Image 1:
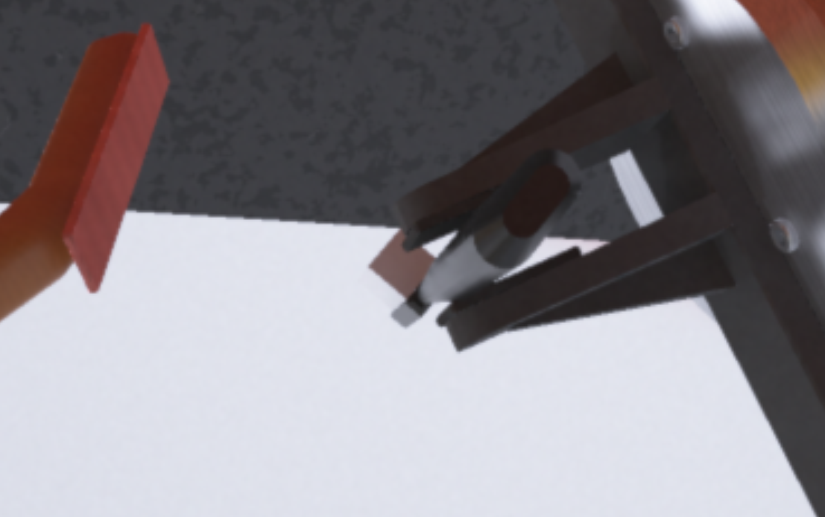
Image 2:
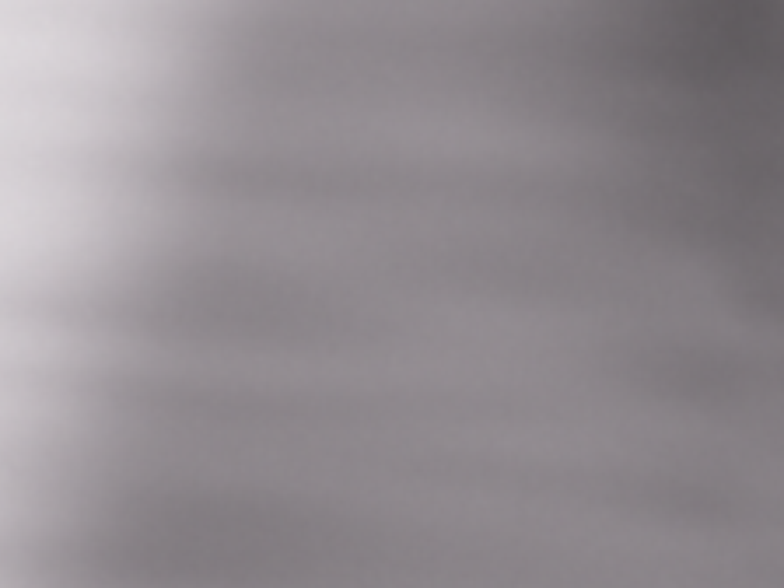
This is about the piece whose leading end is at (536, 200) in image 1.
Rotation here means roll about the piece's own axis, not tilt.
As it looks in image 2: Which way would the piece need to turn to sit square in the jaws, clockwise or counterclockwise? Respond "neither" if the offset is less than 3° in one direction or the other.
counterclockwise

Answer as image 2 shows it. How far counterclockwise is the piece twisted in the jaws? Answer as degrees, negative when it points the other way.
-26.2
